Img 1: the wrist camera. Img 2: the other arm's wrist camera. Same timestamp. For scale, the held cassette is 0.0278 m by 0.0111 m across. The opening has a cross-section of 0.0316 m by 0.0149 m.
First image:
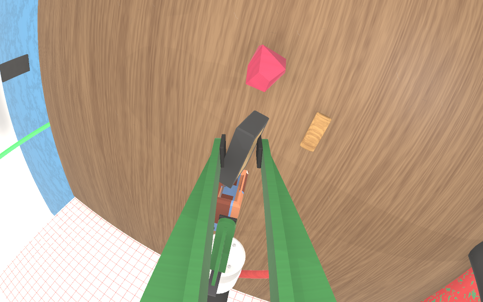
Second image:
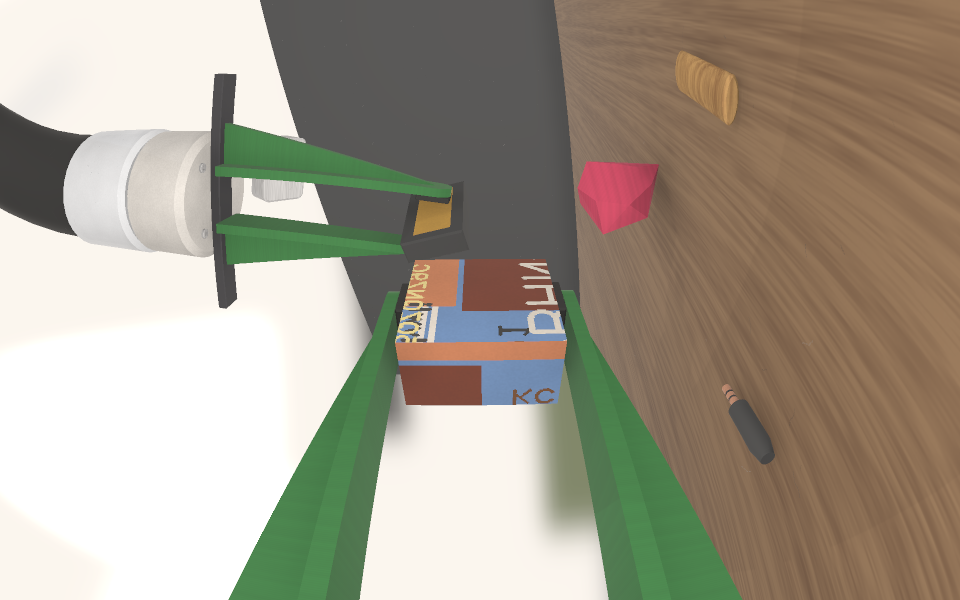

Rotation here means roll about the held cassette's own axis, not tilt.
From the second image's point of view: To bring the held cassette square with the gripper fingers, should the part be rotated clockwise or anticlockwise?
clockwise
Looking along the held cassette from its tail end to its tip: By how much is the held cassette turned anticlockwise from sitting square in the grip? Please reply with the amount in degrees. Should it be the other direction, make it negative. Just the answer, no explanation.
-24
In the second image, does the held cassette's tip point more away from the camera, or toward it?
toward
